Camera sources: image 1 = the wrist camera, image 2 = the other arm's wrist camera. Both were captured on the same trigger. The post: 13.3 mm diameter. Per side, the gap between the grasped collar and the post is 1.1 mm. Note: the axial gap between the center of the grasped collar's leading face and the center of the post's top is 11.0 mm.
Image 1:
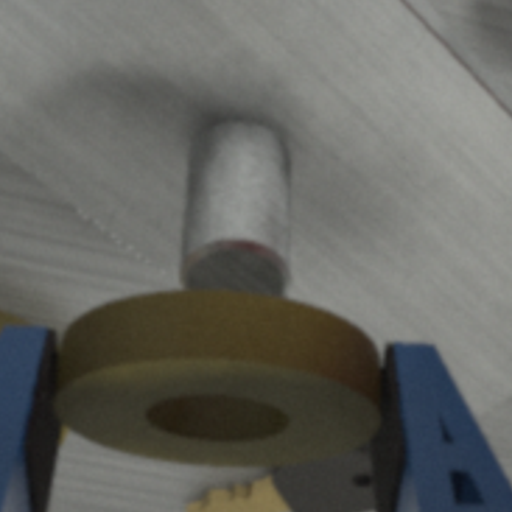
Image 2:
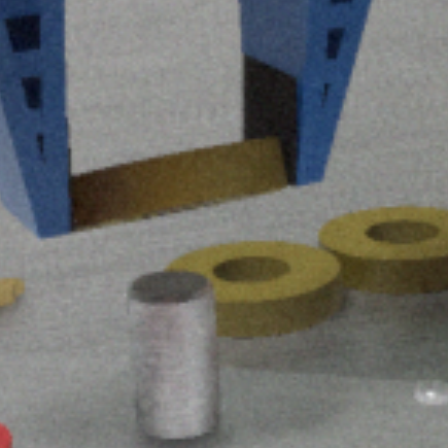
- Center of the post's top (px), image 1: [235, 285]
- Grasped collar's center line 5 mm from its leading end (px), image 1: [218, 397]
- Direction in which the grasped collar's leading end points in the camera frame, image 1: [0.03, -0.89, 0.45]
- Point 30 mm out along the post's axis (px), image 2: [155, 87]
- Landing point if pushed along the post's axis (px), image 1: [224, 284]
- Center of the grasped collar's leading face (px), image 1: [221, 355]
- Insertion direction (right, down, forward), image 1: [-0.01, -0.69, 0.72]
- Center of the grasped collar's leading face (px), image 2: [172, 212]

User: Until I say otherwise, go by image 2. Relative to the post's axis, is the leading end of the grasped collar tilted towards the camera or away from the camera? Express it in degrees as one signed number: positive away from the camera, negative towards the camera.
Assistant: -19

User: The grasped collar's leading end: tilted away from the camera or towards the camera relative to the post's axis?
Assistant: Towards
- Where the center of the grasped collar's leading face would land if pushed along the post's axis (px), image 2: [176, 281]

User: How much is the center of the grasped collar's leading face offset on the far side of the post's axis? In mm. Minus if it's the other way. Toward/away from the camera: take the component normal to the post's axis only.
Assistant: +0.5
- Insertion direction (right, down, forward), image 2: [0.06, 0.93, 0.36]

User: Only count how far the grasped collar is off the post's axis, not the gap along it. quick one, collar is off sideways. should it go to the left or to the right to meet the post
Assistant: to the left

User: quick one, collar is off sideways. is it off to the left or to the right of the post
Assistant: to the right
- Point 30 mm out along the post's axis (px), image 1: [228, 498]
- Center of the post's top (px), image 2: [169, 283]
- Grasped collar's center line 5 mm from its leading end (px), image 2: [165, 178]
